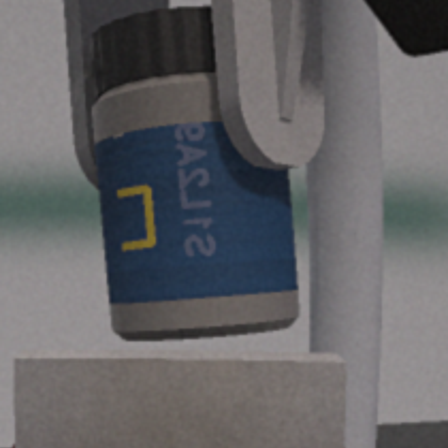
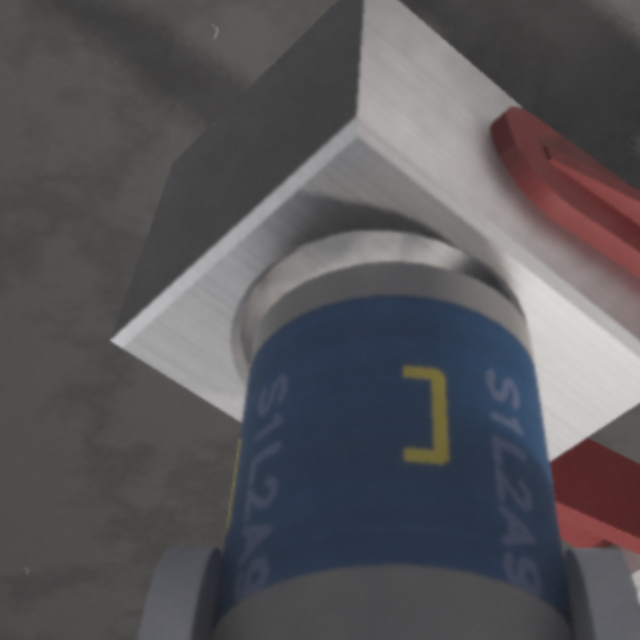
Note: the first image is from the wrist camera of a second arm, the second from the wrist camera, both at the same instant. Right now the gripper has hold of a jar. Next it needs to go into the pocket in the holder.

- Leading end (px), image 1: (206,332)
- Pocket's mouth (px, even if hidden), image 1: (182,351)
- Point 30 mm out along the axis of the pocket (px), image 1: (184,192)
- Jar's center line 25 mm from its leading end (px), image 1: (195,200)
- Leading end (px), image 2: (392,344)
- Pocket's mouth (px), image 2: (379,348)
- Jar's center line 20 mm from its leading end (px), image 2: (392,492)
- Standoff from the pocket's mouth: 3.7 mm
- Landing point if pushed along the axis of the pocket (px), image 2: (392,323)
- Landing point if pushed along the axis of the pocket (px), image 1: (206,352)
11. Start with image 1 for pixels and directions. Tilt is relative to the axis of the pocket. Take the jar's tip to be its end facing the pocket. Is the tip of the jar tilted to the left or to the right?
The tip is tilted to the right.
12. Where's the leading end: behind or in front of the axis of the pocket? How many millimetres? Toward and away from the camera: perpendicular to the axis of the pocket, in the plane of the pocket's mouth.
1.9 mm behind
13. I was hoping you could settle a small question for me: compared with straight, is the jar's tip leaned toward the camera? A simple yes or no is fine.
No
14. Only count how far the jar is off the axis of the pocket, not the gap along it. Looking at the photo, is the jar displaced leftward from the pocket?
No
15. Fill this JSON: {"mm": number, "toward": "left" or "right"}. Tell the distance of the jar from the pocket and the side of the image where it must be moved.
{"mm": 4.4, "toward": "left"}
